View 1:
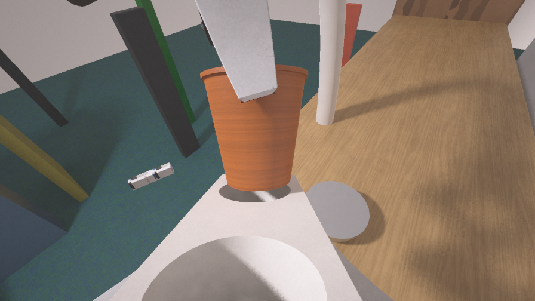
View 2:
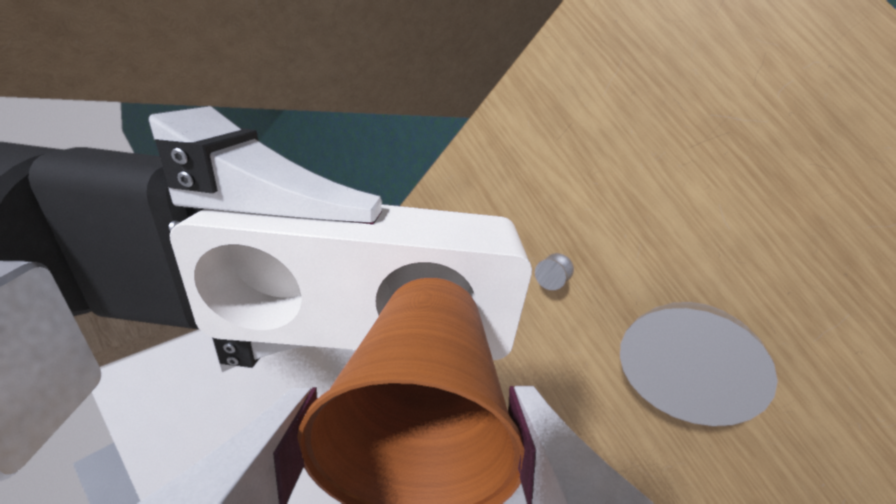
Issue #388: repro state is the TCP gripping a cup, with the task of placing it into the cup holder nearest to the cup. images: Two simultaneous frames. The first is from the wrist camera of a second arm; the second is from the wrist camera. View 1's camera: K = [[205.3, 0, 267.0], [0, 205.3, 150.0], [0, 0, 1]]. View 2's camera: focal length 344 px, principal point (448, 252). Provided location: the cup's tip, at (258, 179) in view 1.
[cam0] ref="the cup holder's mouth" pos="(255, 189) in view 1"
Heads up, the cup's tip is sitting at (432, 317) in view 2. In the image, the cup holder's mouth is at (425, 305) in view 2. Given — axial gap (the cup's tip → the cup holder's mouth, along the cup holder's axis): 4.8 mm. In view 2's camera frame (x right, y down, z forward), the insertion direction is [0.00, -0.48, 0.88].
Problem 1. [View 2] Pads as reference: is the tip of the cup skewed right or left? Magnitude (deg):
Right, 4.6 degrees
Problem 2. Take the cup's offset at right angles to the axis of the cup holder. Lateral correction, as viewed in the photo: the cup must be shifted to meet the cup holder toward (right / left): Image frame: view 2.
Left
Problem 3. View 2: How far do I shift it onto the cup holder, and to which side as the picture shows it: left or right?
3.1 mm to the left
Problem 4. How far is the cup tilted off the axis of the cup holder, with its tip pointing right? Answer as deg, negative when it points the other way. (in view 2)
+3.5
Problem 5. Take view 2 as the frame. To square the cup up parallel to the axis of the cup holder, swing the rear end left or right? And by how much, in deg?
Right, 3.5 degrees
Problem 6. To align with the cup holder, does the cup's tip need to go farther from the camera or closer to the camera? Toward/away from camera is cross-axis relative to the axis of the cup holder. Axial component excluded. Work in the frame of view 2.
Closer
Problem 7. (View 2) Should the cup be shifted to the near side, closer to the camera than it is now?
Yes
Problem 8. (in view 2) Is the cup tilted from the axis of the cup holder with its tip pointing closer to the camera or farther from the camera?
Farther
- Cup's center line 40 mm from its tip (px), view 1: (256, 108)
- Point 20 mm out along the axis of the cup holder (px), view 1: (254, 153)
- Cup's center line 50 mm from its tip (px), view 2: (414, 437)
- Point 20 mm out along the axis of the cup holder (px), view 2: (422, 340)
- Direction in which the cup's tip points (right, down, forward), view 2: [0.06, -0.44, 0.89]
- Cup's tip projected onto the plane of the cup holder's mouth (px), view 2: (433, 310)
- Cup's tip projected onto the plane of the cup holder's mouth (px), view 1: (259, 187)
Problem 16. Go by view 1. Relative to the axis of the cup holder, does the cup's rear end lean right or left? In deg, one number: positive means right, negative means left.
-1.9
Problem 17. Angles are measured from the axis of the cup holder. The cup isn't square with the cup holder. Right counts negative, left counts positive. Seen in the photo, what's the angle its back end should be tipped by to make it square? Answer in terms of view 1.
-1.9°
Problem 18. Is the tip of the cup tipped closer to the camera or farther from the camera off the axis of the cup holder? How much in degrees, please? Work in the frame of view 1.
Farther, 3.4 degrees
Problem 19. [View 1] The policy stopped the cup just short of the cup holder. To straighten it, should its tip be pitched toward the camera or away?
Its tip should be pitched toward the camera.
